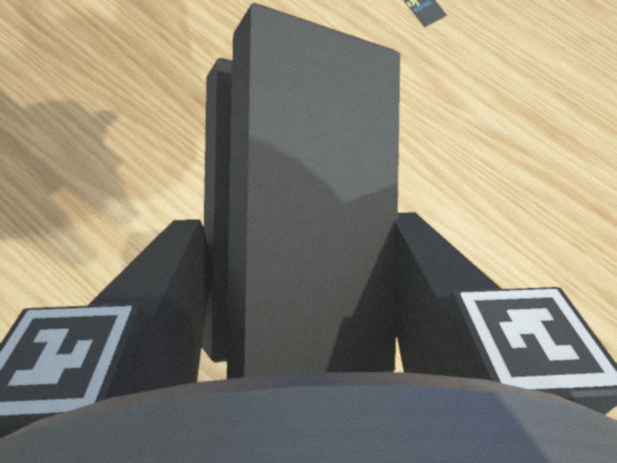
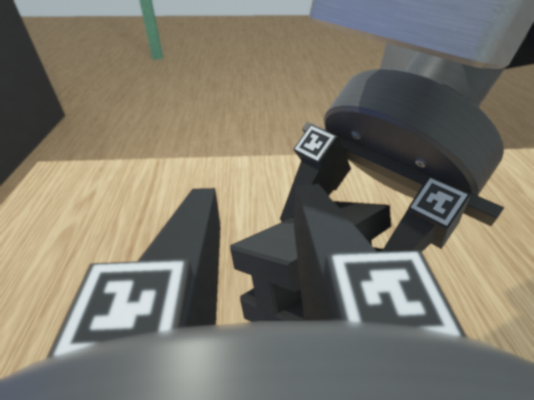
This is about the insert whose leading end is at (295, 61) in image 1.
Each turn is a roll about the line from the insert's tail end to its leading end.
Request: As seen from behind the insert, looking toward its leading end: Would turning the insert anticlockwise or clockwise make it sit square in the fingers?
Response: anticlockwise
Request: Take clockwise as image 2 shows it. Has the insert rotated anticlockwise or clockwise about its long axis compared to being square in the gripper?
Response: anticlockwise
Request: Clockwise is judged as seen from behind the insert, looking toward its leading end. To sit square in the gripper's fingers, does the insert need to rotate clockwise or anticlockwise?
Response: anticlockwise
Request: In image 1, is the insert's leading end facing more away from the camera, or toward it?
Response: away
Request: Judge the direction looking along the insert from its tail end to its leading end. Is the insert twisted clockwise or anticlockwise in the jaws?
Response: clockwise
